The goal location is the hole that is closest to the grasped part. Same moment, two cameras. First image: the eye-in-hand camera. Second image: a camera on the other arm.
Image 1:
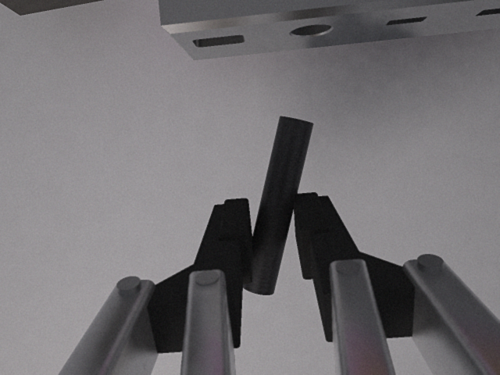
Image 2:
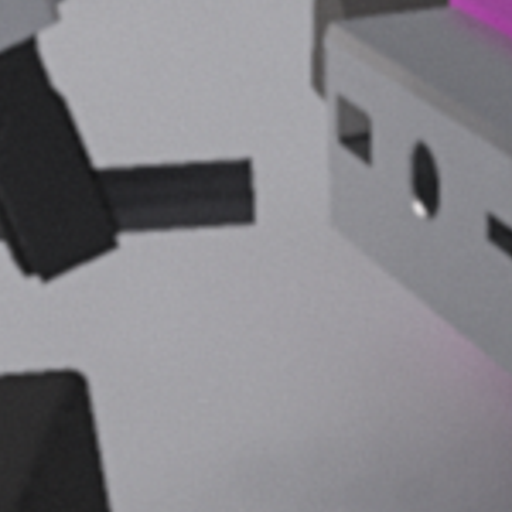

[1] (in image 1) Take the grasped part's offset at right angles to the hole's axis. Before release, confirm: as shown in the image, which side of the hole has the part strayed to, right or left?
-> Left
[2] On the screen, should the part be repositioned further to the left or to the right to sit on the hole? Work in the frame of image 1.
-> It should be repositioned further to the right.
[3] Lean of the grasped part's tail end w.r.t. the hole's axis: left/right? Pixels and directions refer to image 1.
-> left
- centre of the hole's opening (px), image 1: (311, 31)
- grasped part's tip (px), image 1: (296, 120)
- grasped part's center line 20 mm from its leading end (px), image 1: (279, 192)
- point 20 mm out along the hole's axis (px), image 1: (317, 107)
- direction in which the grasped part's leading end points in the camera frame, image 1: [0.22, -0.97, -0.10]
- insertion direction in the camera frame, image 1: [-0.09, -0.99, -0.06]
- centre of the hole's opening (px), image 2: (423, 179)
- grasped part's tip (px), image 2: (254, 191)
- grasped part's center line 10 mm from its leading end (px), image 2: (180, 196)
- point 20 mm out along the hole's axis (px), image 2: (287, 201)
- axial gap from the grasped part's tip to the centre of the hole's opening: 22.7 mm
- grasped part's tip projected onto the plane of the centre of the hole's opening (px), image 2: (406, 167)
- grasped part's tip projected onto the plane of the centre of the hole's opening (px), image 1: (289, 33)
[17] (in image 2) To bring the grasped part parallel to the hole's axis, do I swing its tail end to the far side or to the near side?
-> near side
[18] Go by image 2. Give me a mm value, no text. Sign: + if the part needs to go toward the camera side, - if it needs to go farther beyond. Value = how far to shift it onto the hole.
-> 5.2
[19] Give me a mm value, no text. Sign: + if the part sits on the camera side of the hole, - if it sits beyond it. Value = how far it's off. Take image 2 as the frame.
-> -5.2
